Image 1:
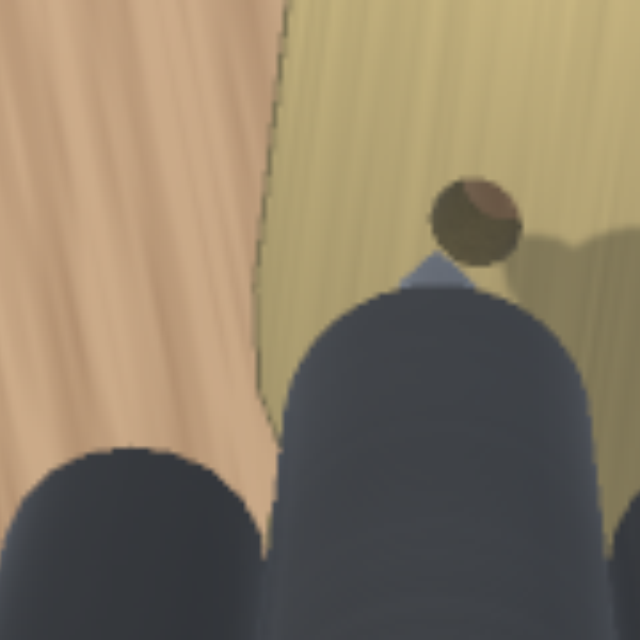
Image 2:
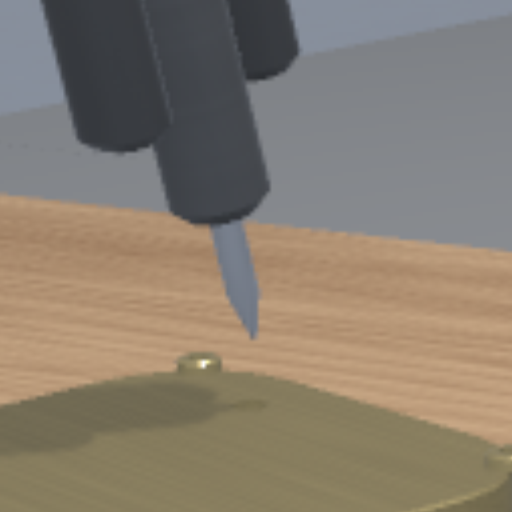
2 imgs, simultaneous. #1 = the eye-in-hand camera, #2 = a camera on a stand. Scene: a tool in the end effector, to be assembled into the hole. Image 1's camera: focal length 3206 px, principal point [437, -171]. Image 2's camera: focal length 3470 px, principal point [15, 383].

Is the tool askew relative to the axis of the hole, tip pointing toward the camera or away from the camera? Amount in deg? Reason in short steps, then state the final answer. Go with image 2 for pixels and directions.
If it were straight, the tool would be seen about 75° from end-on
It's seen about 68° from end-on
Its rear end leans 75 - 68 = 7° toward the camera, so its tip points away from the camera
Answer: Away, 7°
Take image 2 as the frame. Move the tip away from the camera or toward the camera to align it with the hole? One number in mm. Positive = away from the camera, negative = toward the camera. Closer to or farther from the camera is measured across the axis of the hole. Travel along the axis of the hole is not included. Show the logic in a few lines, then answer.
Image 2: tip at [254, 338], hole at [250, 405]
Image 1: tip at [437, 257], hole at [475, 222]
Let g be the gap along the axis, d the offset away from image 2's camera, and s the offset to the right in image 2
s ≈ 0.9 mm
In image 2 it looks 8.3 mm out along the axis: 0.96 g + 0.28 d = 8.3
In image 1 it looks 2.4 mm out along the axis: 0.38 g + 0.9 d - 0.21 s = 2.4
Solving: g = 8.9 mm, d = -0.9 mm
Answer: 0.9
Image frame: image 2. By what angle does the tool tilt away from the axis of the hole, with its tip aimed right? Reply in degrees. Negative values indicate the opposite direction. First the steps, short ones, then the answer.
Tip at [254, 338]
30 mm back along its center line: [200, 117]
If it were straight, that would be at [243, 102]
The difference has a component of 44.0 px left
At about 8.26 px/mm, that's 44.0 / 8.26 = 5.3 mm
Its rear end leans asin(5.3 / 30) = 10° that way, so its tip points right
Answer: 10
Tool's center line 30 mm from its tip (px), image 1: [437, 545]
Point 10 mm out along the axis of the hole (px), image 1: [431, 291]
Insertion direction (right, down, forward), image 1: [0.22, -0.20, 0.95]
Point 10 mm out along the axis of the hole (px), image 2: [246, 328]
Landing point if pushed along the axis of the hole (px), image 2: [257, 407]
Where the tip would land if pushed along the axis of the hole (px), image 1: [476, 198]
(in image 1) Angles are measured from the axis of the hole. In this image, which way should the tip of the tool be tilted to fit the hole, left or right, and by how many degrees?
Right, 13 degrees
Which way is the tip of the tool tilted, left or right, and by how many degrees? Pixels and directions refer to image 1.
Left, 13 degrees
